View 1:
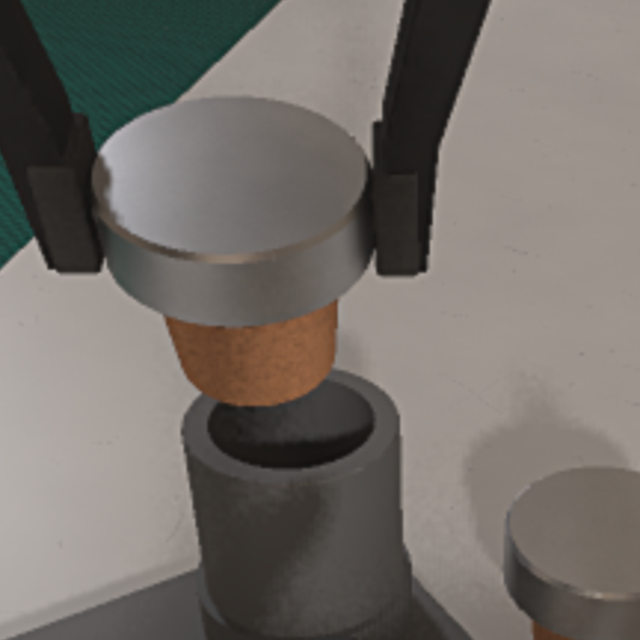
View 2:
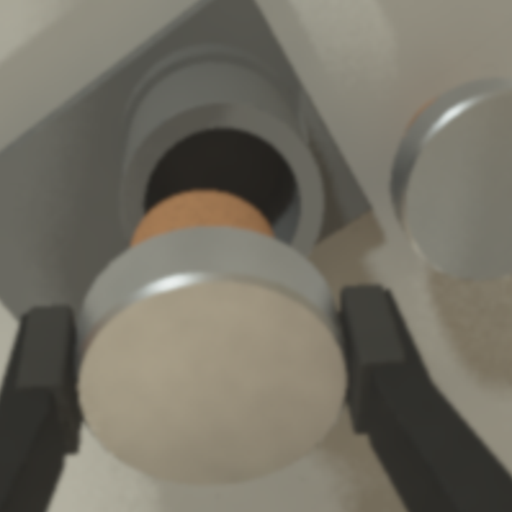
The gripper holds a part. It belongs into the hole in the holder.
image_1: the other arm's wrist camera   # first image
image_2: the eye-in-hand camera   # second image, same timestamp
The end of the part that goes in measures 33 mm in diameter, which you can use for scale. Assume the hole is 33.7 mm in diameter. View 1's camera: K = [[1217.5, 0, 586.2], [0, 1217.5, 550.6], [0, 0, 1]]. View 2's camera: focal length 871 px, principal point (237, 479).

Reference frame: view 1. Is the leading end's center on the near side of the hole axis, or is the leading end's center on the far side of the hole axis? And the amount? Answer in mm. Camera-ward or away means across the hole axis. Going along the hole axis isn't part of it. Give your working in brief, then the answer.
View 1: leading end at (258, 352), hole at (292, 420)
View 2: leading end at (203, 259), hole at (222, 210)
Let g be the gap along the axis, d the offset away from view 1's camera, and s the offset to the right in view 1
s ≈ -5.2 mm
In view 1 it looks 13.4 mm out along the axis: 0.83 g + 0.56 d + 0.01 s = 13.4
In view 2 it looks 8.6 mm out along the axis: 0.31 g - 0.95 d - 0.02 s = 8.6
Solving: g = 18.2 mm, d = -3.0 mm
Answer: near side, 3.0 mm
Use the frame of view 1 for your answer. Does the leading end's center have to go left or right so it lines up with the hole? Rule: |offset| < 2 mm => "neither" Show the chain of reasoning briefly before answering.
Leading end at (258, 352), hole at (292, 420)
Gap along the axis ≈ 18.2 mm
Pushed straight in, it lands at (267, 430)
Its miss has a component of 26.2 px left
Scale that way ≈ 5.05 px/mm
Offset = 26.2 / 5.05 = 5.2 mm
Answer: right
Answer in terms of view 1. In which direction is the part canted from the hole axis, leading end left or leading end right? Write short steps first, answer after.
Leading end at (258, 352)
30 mm back along its center line: (239, 223)
If it were straight, that would be at (243, 205)
The difference has a component of 4.9 px left
At about 5.91 px/mm, that's 4.9 / 5.91 = 0.8 mm
Its back end leans asin(0.8 / 30) = 2° that way, so its leading end points right
Answer: right
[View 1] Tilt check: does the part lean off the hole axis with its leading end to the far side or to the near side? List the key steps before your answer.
If it were straight, the part would be seen about 59° from end-on
It's seen about 48° from end-on
Its back end leans 59 - 48 = 11° to the near side, so its leading end points to the far side
Answer: far side
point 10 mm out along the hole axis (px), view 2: (225, 226)
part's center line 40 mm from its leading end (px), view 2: (213, 391)
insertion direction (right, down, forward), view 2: [-0.06, -0.58, 0.81]
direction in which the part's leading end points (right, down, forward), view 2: [-0.07, -0.73, 0.69]
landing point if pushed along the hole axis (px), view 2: (201, 227)
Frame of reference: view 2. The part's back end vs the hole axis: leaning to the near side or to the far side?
far side
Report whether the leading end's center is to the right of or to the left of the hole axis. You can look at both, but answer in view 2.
left
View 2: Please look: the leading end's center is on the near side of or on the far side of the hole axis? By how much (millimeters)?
far side, 3.3 mm
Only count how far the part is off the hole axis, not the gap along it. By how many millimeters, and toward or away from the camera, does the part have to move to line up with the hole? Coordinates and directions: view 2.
3.3 mm toward the camera.
